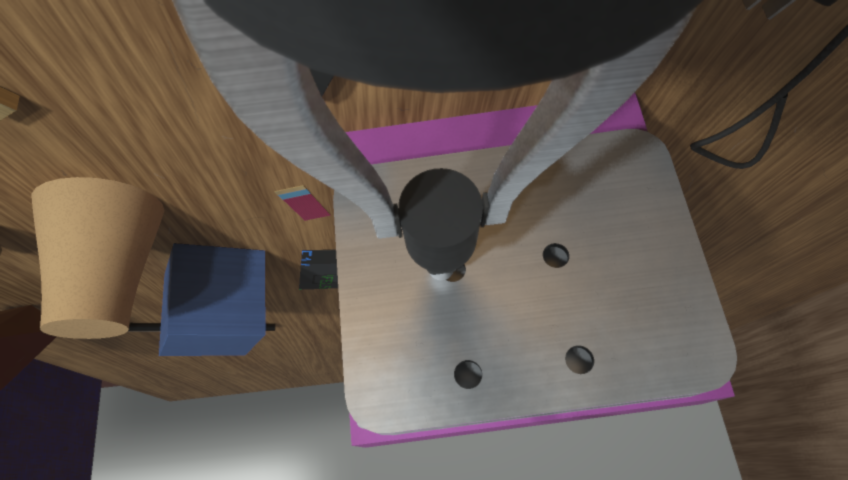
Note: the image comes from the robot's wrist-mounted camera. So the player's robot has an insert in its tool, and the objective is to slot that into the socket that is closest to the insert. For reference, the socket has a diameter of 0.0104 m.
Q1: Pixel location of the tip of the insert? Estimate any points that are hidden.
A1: (441, 268)

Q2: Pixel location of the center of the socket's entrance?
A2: (452, 269)

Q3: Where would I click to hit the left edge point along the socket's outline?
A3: (439, 270)

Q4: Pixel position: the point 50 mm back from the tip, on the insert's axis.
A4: (440, 226)

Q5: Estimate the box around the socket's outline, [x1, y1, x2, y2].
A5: [439, 257, 465, 282]

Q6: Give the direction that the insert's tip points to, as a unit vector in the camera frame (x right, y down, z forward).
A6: [0.03, 0.31, 0.95]

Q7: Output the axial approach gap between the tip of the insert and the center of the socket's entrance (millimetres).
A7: 0.5 mm

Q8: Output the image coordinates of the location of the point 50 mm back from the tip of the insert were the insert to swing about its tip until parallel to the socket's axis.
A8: (434, 214)

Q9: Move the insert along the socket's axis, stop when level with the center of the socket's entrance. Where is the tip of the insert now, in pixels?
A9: (441, 268)

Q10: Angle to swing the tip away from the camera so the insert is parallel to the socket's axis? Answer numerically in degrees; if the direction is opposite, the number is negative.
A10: -5

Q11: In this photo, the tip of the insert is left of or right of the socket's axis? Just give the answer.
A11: left

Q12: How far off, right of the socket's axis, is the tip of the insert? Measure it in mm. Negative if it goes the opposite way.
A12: -4.5

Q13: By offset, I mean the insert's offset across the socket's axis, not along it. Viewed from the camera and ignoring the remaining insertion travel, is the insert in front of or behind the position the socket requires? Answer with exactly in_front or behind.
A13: behind

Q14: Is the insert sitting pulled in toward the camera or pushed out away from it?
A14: Pushed out away from the camera, 0.8 mm.

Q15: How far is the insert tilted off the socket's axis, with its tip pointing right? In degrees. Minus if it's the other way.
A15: -2

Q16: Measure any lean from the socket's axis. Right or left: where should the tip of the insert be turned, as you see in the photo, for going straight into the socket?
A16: right
